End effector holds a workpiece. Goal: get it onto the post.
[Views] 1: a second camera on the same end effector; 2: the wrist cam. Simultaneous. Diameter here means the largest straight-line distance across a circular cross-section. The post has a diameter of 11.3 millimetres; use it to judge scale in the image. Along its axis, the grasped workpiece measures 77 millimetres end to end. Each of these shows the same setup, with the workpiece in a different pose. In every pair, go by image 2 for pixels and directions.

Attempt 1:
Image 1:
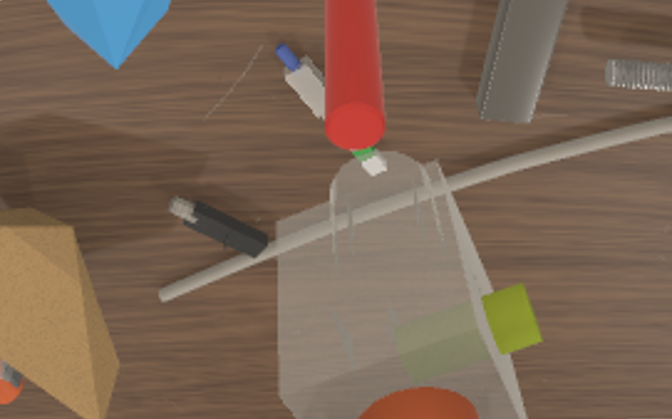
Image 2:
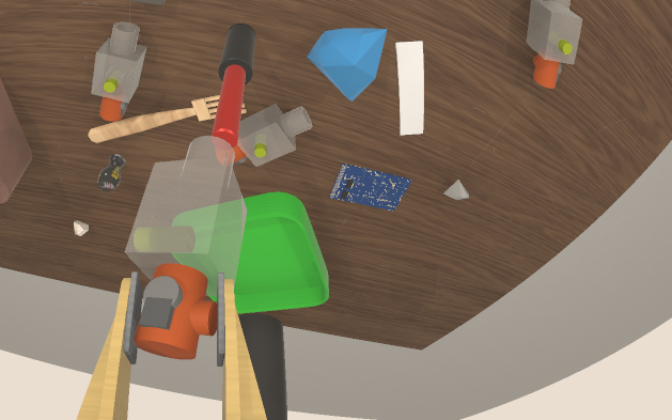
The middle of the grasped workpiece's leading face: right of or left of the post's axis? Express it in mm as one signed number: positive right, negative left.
-4.0
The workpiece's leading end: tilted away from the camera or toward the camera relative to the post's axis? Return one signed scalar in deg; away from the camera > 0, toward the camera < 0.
-7
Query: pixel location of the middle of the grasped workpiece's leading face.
(211, 151)
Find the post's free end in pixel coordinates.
(224, 140)
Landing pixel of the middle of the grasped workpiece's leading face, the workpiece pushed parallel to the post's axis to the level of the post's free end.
(215, 132)

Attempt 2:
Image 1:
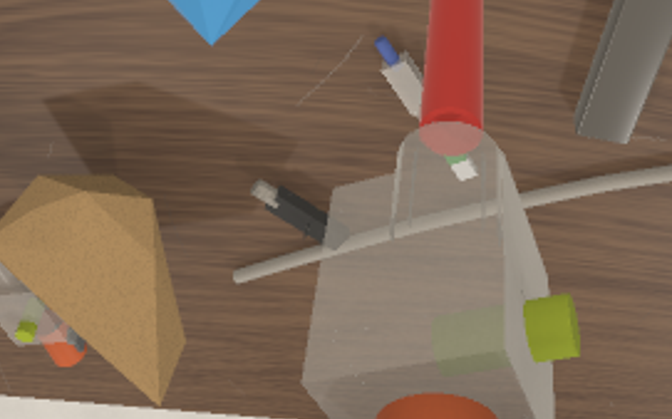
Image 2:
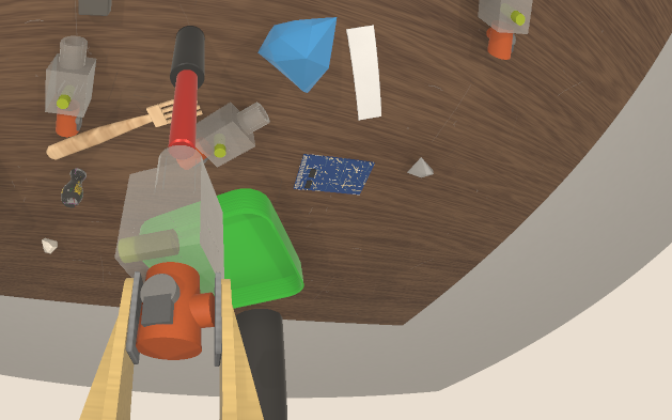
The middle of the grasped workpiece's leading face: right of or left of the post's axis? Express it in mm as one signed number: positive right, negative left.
0.0
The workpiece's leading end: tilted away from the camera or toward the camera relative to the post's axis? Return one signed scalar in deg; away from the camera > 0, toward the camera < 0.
0
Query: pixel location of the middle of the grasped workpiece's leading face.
(180, 161)
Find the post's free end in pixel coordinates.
(181, 150)
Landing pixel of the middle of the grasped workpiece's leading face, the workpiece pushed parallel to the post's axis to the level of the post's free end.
(181, 150)

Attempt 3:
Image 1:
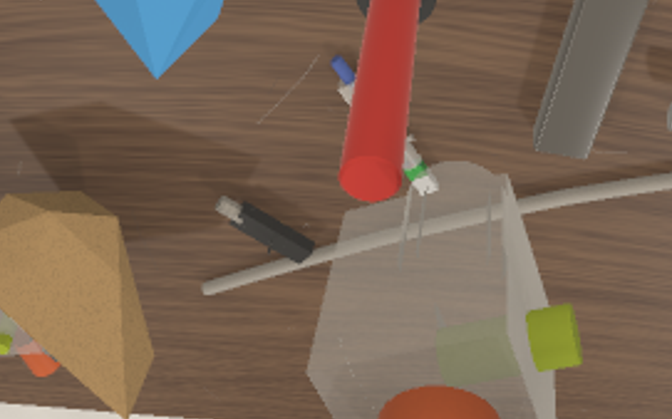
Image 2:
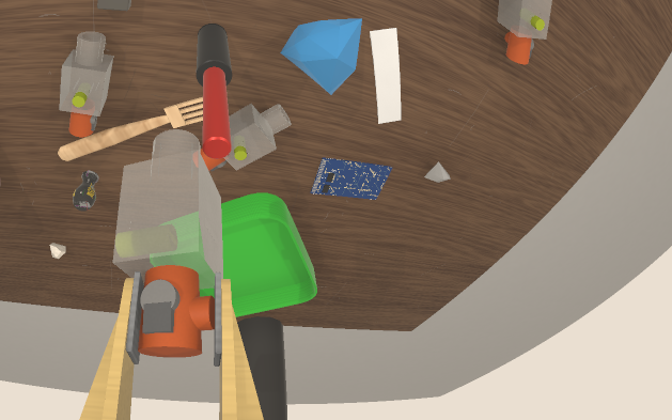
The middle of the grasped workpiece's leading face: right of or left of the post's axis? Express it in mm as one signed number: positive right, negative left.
-15.4
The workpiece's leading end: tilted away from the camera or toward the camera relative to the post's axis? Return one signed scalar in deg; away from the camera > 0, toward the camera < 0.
-10
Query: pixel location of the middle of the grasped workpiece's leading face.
(176, 144)
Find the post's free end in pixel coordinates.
(217, 149)
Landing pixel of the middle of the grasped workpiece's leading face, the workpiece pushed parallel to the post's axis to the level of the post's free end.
(176, 142)

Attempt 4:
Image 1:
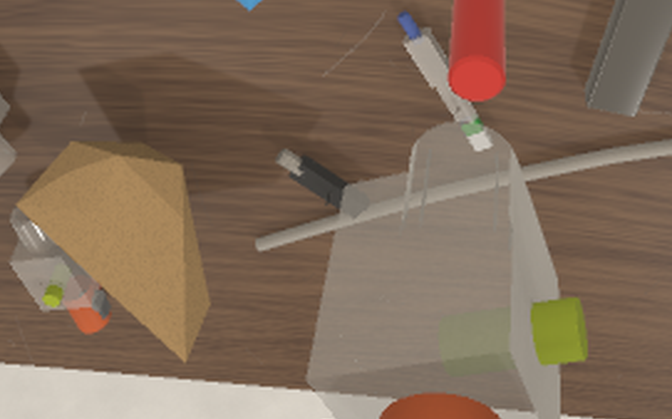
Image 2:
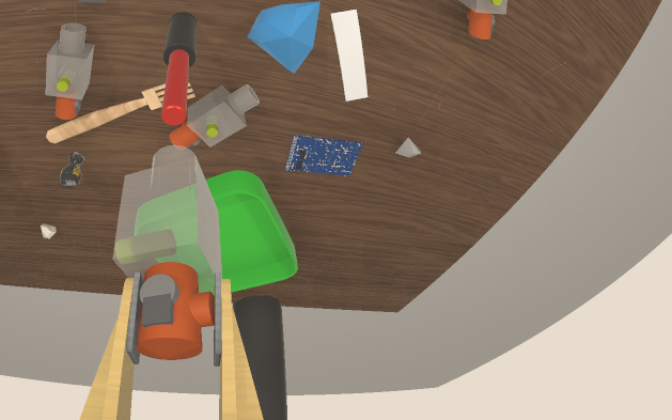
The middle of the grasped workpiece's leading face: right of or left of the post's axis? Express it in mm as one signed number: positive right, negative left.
2.1
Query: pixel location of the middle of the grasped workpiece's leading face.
(175, 161)
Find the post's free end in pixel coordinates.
(173, 116)
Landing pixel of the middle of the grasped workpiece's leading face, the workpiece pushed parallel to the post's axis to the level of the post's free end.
(177, 121)

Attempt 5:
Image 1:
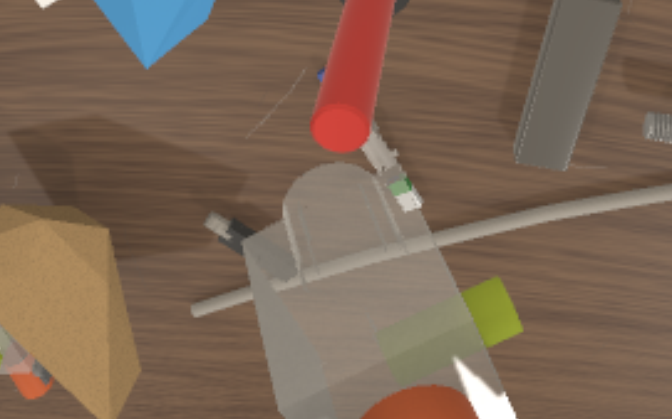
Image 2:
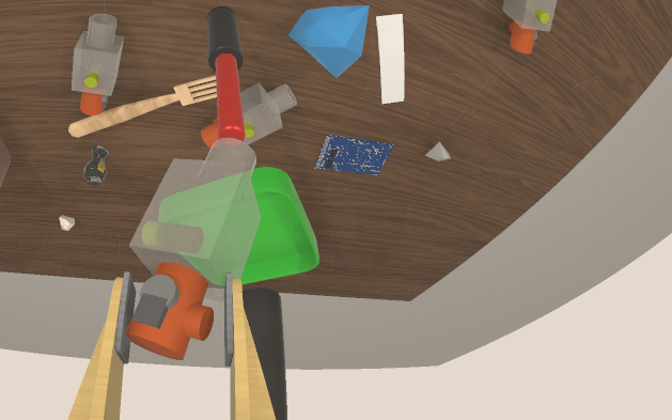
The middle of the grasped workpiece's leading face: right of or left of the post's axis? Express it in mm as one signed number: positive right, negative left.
0.4
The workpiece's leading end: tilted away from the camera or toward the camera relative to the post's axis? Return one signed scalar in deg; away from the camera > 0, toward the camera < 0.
-1
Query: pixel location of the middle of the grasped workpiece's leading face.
(234, 154)
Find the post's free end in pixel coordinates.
(231, 137)
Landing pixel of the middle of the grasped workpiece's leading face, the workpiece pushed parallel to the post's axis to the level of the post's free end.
(232, 128)
